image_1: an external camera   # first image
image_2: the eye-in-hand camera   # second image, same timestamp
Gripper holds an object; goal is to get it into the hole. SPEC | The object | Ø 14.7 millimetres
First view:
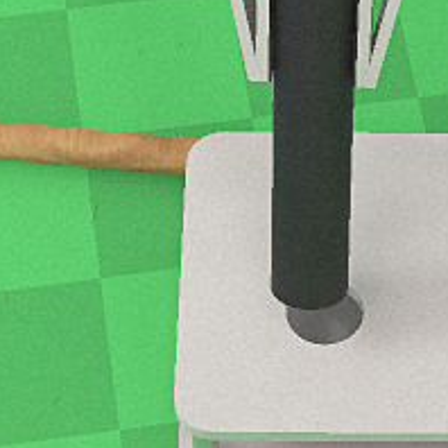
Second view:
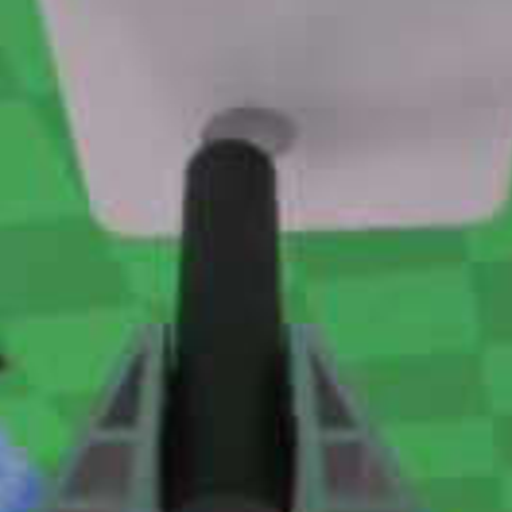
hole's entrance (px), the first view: (324, 311)
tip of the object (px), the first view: (309, 287)
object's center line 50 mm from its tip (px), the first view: (314, 59)
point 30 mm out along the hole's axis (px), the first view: (325, 221)
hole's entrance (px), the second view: (248, 136)
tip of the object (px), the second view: (230, 179)
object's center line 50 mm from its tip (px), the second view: (228, 381)
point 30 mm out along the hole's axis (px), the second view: (250, 293)
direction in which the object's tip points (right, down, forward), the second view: [0.01, -0.62, 0.78]
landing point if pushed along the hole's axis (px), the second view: (230, 137)
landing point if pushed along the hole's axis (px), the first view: (309, 311)
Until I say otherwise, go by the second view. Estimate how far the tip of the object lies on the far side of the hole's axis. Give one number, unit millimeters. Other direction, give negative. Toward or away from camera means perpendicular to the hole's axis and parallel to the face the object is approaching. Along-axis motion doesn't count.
0
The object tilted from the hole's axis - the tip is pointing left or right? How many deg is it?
0 degrees
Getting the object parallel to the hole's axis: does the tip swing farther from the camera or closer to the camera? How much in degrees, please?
closer, 21 degrees
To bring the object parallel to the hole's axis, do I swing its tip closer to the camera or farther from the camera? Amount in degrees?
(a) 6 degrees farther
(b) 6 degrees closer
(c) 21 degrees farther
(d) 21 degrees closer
d
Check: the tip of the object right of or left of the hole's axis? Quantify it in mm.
left, 3 mm
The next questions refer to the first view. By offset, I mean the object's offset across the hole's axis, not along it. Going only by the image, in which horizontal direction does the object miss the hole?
Leftward
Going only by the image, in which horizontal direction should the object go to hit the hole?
Rightward
